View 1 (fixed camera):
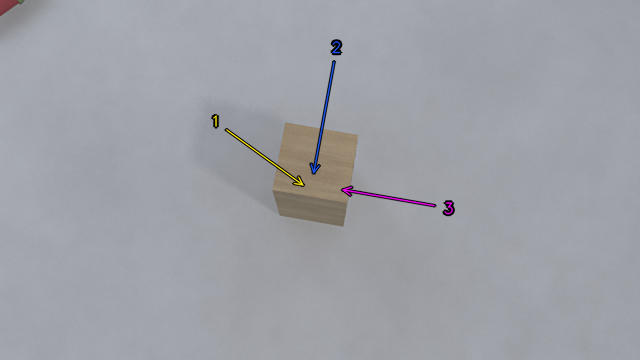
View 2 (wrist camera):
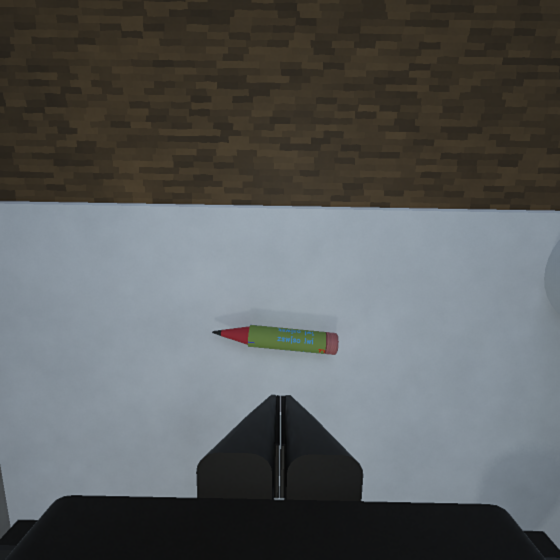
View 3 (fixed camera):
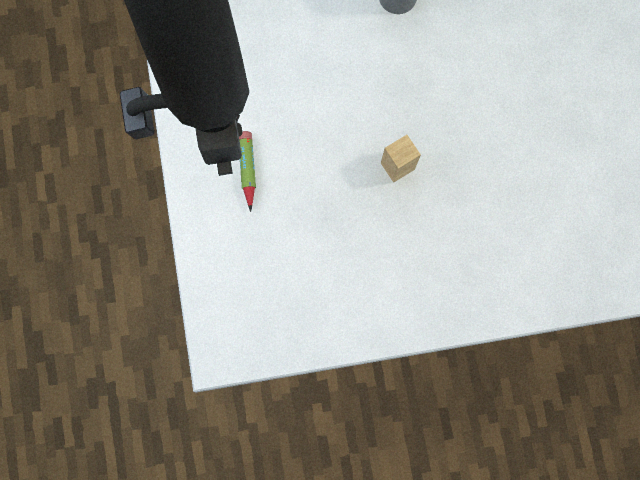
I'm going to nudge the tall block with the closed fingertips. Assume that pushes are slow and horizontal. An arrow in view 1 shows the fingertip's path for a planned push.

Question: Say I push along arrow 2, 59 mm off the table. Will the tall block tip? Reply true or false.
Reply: true
